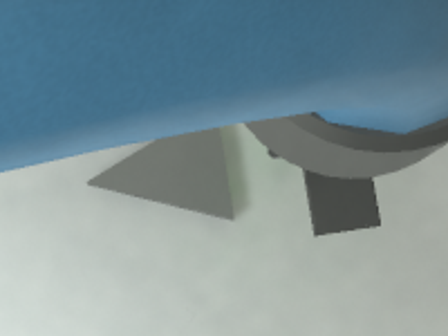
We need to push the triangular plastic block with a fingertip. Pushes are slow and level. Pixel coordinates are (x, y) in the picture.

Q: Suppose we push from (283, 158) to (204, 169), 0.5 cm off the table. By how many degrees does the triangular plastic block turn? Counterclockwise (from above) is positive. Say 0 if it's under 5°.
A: 0
